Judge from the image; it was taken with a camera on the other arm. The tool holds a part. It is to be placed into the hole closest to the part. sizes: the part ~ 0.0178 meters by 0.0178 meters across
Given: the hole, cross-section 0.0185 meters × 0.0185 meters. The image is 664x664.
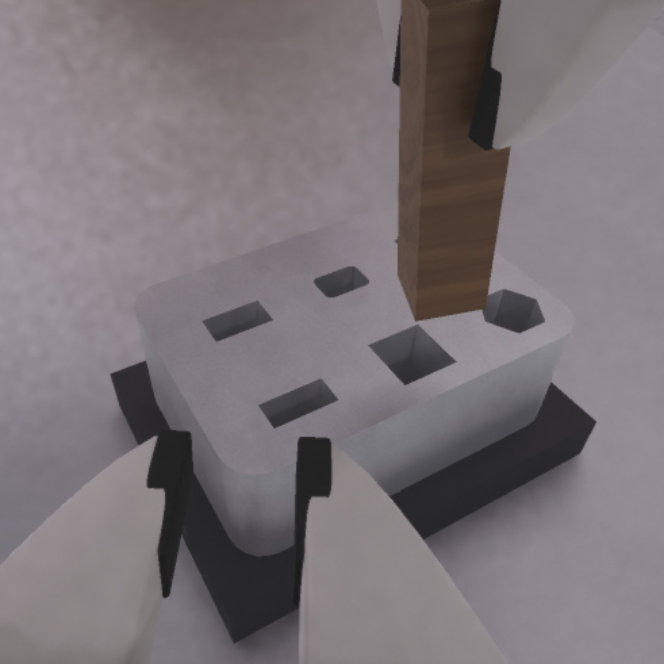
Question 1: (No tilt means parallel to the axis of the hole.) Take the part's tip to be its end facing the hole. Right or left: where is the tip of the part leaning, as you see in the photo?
right
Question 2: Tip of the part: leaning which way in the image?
Right
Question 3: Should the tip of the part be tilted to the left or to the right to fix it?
The tip should be tilted to the left.
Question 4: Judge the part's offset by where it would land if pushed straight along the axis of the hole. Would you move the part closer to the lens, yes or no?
No
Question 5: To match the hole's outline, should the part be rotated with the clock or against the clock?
against
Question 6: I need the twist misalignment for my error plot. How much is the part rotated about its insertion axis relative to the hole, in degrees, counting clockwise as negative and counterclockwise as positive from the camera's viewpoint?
-21°
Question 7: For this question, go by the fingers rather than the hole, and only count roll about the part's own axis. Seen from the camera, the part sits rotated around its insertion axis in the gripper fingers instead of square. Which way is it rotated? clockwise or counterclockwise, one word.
clockwise
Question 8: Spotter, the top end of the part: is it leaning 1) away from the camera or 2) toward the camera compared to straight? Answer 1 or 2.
2
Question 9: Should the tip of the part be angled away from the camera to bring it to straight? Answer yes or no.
no
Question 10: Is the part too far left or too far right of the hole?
right
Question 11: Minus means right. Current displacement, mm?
-4.3 mm
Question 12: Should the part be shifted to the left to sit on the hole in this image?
Yes
